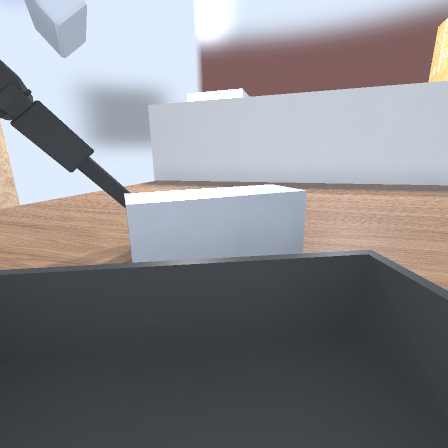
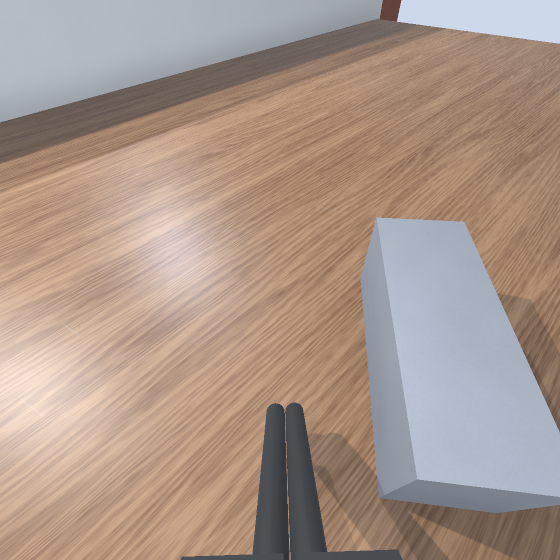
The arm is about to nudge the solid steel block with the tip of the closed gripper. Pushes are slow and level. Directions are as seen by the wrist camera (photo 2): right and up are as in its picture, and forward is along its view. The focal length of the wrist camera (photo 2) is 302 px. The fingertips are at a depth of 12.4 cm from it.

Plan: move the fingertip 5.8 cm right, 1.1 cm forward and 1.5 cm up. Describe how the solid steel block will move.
It slides, and turns counterclockwise by about 20° (seen from above).

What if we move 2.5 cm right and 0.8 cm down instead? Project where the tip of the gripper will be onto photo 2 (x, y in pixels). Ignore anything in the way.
(344, 434)

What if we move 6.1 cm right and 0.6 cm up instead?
(433, 401)
